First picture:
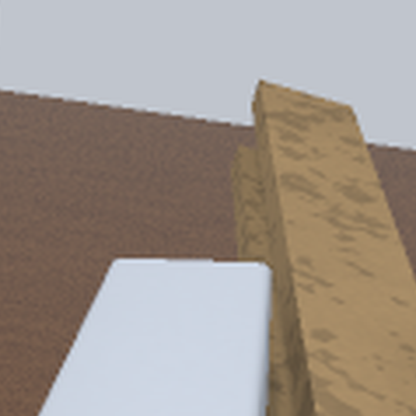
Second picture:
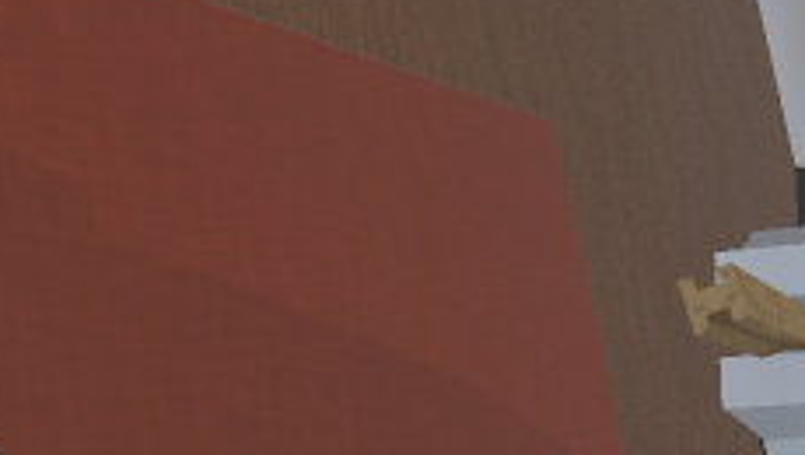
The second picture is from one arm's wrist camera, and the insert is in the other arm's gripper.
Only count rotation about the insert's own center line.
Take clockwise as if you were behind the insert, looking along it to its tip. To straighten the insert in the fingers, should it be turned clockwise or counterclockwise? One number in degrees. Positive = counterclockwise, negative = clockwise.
15
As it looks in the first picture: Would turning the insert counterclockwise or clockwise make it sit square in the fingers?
Counterclockwise
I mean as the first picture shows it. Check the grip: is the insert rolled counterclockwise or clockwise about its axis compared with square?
Clockwise
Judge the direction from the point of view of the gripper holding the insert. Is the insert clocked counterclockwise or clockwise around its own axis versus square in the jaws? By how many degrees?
Clockwise, 15°
